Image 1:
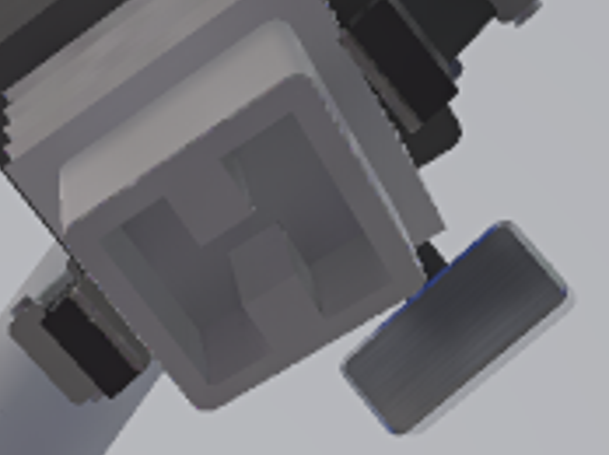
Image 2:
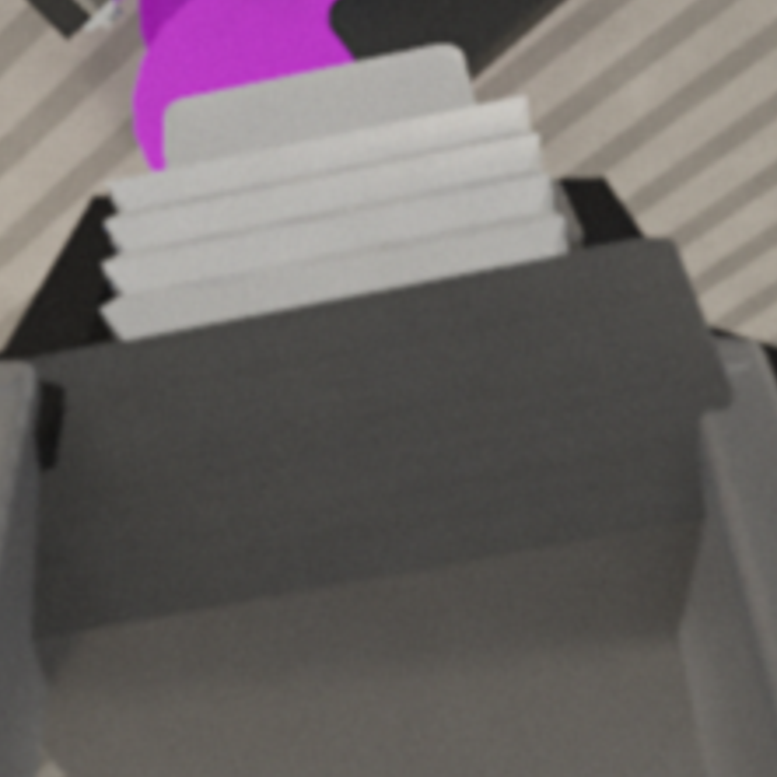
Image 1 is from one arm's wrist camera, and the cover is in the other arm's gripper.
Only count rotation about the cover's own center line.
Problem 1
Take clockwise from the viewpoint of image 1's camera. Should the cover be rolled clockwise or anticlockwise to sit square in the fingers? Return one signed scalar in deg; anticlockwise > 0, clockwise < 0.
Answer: 9
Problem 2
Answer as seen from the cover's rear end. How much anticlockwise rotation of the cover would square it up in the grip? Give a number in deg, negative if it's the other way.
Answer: -9
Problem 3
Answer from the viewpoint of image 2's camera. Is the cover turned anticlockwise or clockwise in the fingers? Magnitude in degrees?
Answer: 9 deg anticlockwise
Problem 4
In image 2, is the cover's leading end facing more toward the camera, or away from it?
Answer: away
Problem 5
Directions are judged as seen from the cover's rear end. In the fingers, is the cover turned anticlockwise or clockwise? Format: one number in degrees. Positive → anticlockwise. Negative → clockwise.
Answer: 9
